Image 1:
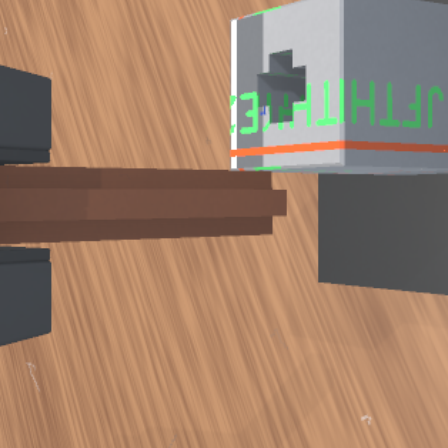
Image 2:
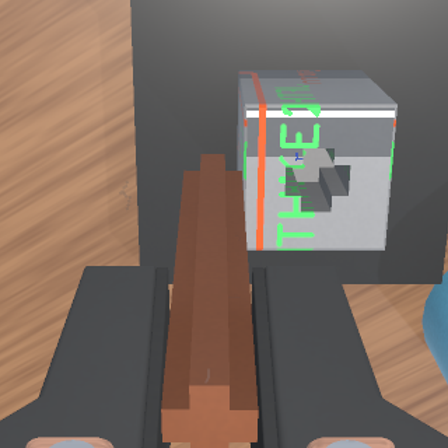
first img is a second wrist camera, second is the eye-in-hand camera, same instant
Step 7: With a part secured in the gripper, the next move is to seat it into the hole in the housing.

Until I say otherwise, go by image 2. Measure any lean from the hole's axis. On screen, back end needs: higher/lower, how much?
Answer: Higher, 5°
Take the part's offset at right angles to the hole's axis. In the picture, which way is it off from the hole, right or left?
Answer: left
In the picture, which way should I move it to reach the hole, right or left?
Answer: right
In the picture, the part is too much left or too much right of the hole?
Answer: Too much left
